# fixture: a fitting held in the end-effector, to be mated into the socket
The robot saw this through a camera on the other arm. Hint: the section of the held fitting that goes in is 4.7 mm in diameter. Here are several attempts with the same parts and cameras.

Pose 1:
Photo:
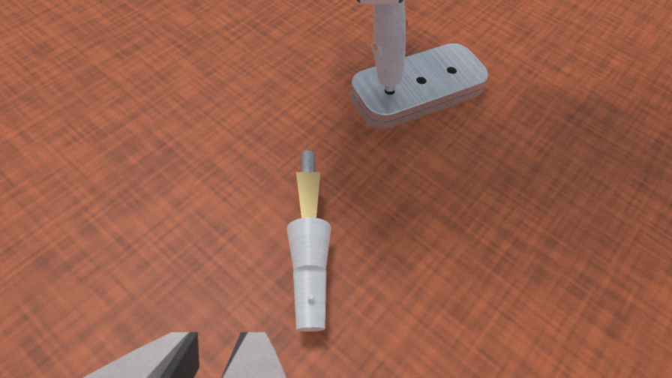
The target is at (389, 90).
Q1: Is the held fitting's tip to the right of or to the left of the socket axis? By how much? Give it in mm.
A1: 0 mm
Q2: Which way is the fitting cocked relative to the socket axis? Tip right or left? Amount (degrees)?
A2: 10 degrees right

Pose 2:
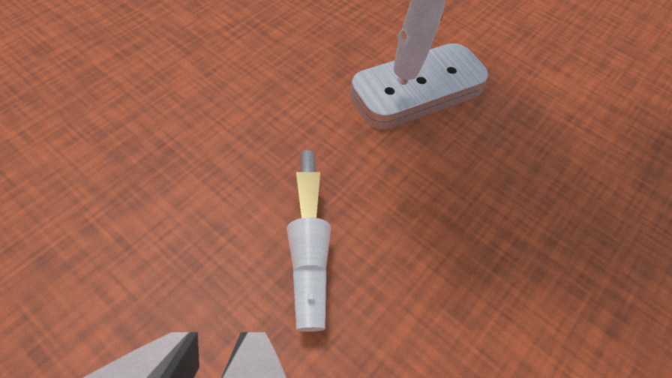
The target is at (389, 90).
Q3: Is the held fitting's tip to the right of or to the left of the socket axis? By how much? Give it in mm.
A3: 5 mm right
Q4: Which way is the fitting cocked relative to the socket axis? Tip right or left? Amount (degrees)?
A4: 4 degrees left

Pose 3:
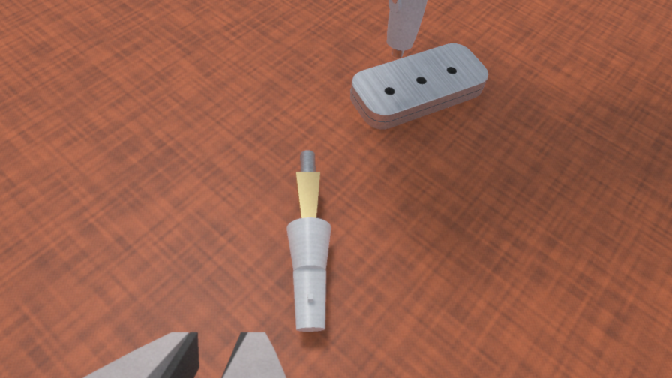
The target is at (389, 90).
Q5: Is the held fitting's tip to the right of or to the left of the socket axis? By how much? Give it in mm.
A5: 0 mm
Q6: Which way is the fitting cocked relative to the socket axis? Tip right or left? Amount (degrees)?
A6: 0 degrees

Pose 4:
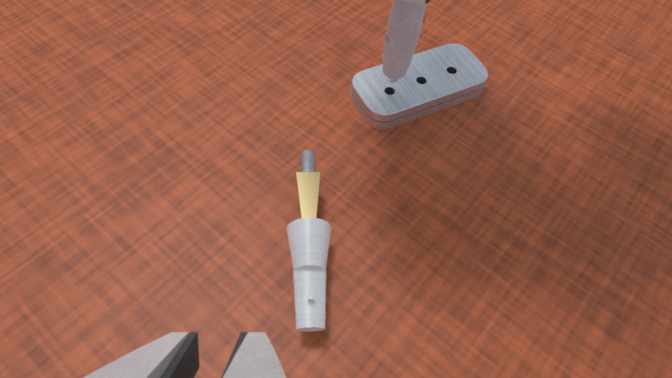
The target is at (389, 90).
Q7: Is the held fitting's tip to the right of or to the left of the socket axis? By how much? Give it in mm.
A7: 0 mm
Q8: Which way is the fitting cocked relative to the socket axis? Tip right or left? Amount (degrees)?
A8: 0 degrees

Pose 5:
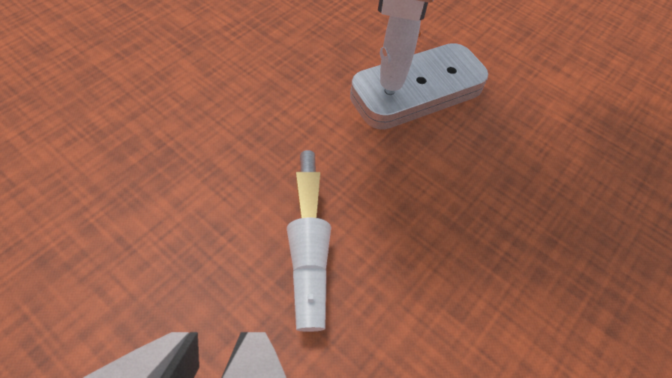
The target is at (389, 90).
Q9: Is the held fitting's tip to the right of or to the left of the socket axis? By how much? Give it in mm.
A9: 0 mm
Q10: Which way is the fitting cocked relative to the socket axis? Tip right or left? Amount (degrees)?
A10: 0 degrees

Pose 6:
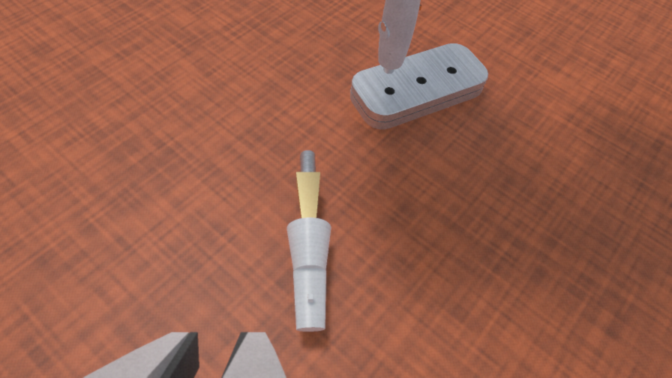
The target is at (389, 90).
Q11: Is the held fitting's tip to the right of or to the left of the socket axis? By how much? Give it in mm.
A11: 2 mm left
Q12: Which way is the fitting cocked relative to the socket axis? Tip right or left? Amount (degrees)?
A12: 0 degrees

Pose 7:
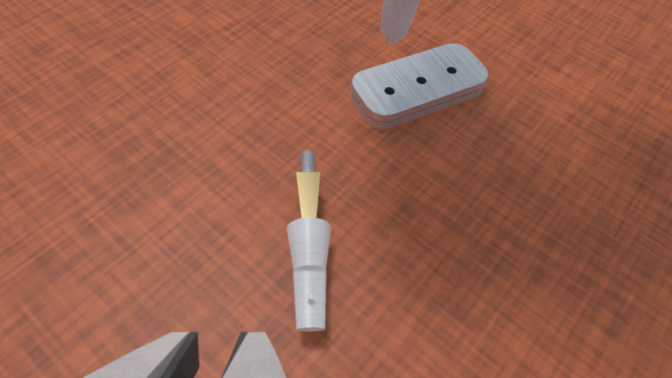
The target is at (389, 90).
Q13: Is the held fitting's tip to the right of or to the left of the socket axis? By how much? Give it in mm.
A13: 4 mm left
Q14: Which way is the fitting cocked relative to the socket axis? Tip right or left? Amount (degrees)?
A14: 2 degrees left
